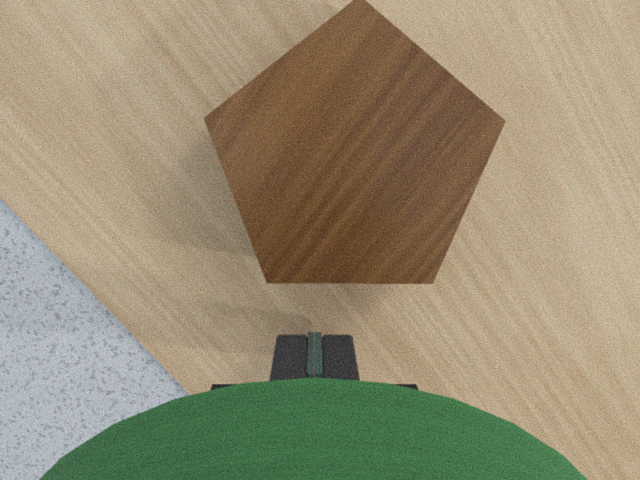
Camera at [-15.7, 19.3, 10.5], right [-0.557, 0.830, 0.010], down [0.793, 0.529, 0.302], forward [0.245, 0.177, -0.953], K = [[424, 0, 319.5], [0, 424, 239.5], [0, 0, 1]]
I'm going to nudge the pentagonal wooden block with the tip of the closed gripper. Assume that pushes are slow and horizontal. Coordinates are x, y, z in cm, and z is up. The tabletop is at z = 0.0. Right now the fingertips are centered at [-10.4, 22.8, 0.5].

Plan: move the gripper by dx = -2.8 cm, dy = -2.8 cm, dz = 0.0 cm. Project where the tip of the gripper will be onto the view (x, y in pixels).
[279, 212]

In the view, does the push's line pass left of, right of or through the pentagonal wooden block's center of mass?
Left of it

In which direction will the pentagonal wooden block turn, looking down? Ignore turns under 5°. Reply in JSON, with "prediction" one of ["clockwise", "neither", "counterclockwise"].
{"prediction": "clockwise"}

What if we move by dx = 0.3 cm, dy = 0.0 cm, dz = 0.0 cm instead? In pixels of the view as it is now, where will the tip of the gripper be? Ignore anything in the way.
[309, 360]

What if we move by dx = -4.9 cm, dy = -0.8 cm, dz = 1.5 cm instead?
[411, 200]

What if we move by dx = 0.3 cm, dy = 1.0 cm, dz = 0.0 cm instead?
[338, 376]

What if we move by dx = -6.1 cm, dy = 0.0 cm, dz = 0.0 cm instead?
[456, 164]
